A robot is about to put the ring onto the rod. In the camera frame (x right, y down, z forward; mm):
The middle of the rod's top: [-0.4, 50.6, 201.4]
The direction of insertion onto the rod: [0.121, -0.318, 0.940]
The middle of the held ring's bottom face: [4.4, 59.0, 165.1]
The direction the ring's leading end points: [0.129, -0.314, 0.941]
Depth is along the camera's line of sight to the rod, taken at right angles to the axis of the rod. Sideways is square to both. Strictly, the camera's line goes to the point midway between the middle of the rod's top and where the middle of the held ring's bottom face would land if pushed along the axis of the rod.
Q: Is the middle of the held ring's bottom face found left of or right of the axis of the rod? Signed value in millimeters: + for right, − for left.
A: 8.7

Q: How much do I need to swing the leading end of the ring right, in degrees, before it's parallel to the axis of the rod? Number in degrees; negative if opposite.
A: 0

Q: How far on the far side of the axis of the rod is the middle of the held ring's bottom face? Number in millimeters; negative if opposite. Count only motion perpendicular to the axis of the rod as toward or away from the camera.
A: -5.1
